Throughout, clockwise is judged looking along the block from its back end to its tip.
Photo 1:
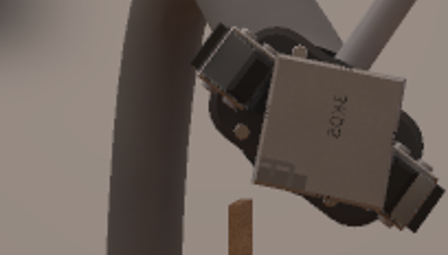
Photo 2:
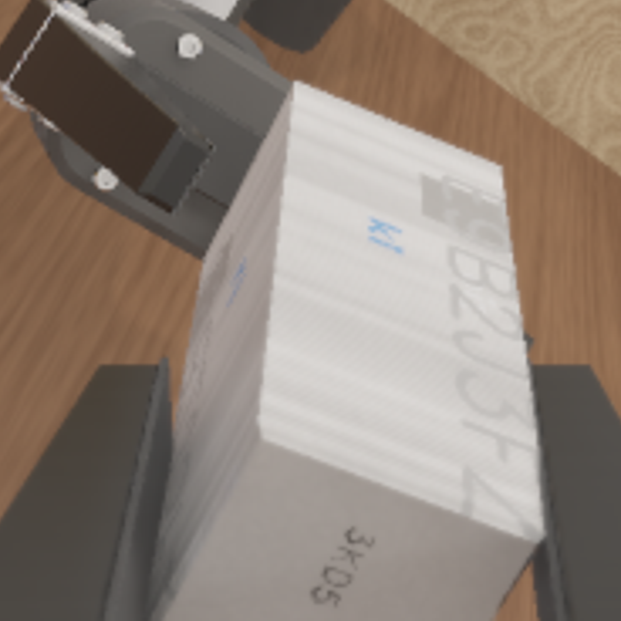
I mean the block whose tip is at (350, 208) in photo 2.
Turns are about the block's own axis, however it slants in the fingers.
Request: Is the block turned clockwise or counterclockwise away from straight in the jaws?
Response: Clockwise
